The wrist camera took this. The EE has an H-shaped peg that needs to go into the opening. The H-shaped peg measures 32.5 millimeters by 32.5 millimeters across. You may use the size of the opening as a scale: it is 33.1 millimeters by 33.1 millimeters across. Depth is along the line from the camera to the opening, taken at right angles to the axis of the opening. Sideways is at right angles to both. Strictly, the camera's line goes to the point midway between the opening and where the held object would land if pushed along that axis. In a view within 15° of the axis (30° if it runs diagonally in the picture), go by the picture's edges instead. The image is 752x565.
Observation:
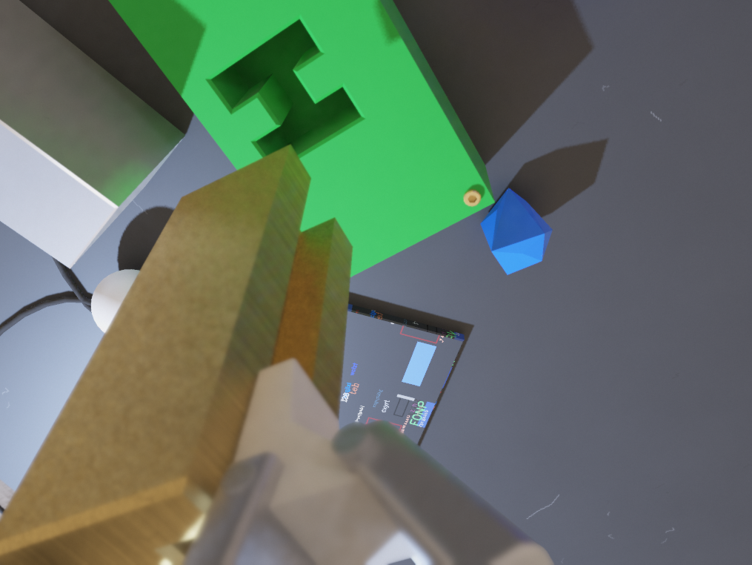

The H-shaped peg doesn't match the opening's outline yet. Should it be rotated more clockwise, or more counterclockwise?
It should be rotated more counterclockwise.

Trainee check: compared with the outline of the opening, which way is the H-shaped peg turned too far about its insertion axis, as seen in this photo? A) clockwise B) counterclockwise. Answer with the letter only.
A

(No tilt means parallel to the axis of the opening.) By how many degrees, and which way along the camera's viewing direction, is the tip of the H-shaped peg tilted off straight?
2° toward the camera

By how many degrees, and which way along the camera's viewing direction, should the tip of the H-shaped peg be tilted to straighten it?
2° away from the camera

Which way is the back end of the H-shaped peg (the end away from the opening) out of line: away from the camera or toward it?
Away from the camera

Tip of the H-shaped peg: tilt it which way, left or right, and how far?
4° to the right

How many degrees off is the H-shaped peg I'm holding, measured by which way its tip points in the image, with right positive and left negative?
-4°

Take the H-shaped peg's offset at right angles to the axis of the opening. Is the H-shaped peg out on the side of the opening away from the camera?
Yes

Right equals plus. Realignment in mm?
-11.2 mm

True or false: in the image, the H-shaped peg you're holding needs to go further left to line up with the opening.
True
